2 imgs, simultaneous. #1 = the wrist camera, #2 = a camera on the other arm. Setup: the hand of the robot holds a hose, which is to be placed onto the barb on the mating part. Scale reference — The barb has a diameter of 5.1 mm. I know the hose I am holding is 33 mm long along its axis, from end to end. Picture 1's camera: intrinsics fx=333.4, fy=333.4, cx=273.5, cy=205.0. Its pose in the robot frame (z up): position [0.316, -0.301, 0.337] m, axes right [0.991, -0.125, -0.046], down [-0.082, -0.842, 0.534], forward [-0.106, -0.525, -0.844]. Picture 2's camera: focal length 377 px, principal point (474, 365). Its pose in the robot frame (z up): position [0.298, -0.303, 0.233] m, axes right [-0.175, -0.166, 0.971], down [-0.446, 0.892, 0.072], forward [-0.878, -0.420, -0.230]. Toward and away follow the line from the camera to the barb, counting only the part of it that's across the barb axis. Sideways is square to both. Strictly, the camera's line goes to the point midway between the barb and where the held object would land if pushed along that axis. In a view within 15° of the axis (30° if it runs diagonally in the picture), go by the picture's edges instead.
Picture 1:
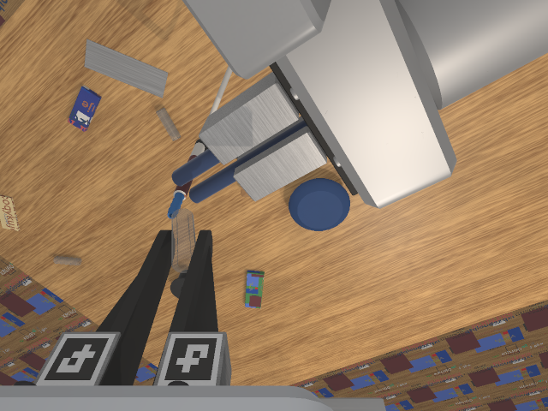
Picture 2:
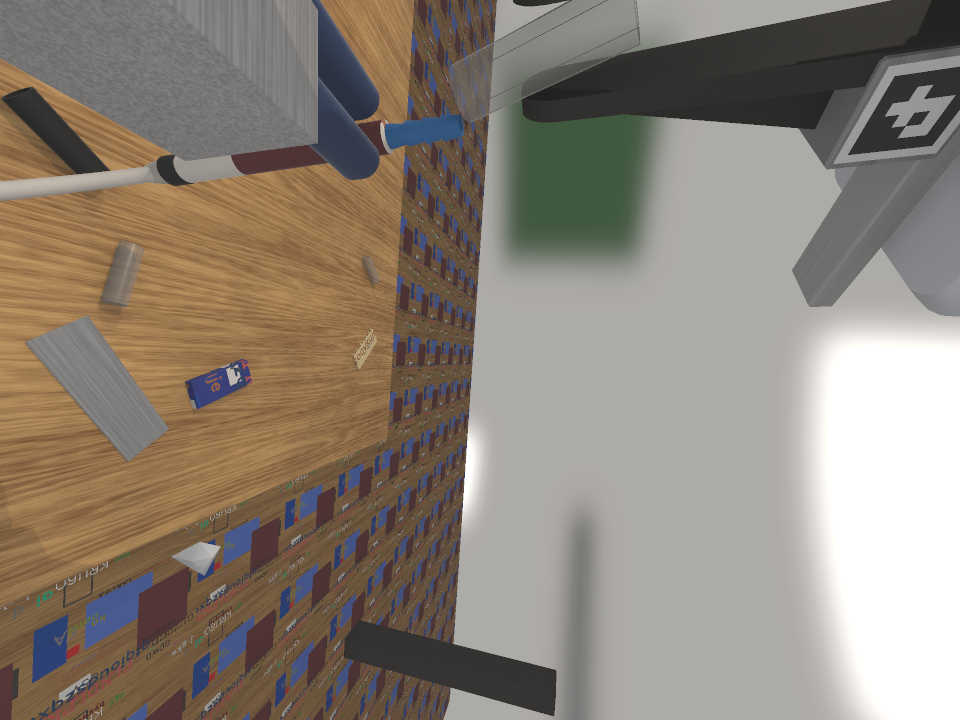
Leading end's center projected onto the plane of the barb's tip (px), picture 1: (183, 215)
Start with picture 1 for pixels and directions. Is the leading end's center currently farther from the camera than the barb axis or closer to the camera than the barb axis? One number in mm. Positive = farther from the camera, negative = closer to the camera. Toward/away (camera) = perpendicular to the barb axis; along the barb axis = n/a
-3
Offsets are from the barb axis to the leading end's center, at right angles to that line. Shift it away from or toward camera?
Away
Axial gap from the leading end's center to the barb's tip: 1 mm
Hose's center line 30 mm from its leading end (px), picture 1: (184, 259)
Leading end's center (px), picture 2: (461, 95)
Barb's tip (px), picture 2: (461, 125)
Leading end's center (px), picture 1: (182, 216)
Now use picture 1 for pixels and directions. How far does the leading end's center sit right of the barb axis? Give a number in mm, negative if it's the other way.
5
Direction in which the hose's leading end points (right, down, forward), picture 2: [-0.89, 0.12, 0.44]
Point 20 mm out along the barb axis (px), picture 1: (159, 243)
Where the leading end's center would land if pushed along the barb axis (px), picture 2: (454, 96)
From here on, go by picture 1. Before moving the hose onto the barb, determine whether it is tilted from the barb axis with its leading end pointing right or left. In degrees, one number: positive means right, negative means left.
-12
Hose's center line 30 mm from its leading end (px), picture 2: (618, 15)
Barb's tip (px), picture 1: (171, 215)
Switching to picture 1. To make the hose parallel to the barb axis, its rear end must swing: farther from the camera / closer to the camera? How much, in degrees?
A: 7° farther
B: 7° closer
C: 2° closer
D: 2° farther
A
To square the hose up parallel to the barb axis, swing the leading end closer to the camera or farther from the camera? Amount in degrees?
Closer, 7°
